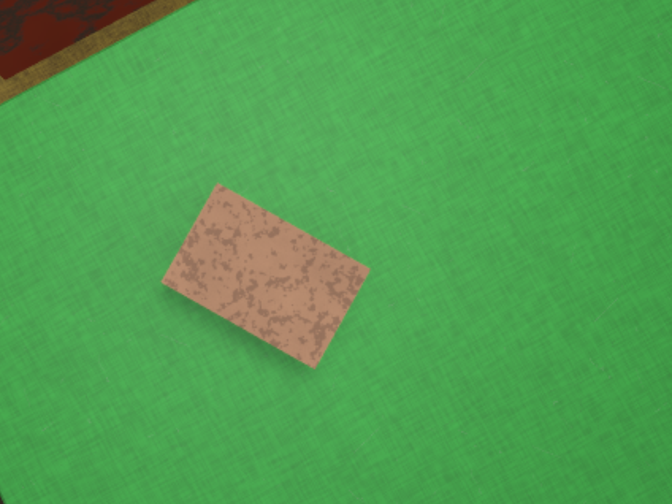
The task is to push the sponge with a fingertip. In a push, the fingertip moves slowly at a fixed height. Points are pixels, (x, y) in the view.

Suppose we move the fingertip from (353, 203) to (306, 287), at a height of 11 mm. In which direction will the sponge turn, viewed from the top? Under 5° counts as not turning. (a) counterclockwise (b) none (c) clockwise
c
